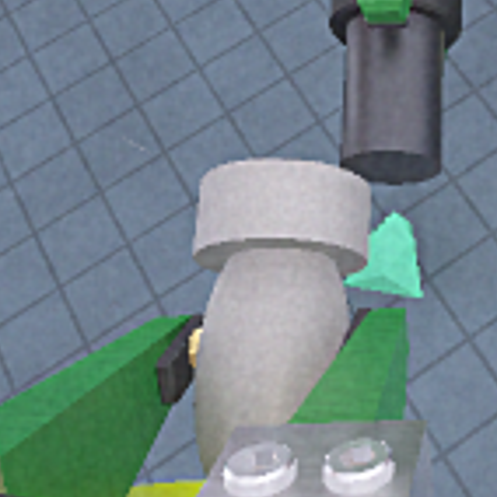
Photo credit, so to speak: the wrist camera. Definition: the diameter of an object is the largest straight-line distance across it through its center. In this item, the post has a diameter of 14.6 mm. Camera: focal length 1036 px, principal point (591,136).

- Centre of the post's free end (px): (390,168)
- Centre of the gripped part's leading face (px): (287,186)
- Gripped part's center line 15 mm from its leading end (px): (280,290)
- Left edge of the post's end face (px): (339,165)
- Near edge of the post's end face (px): (394,150)
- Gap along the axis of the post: 3 mm
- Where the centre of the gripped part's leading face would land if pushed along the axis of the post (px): (289,169)
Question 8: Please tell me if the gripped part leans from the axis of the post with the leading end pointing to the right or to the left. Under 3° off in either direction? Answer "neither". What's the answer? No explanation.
neither
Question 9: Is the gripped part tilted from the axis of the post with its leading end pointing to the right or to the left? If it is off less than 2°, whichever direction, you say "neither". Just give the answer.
neither
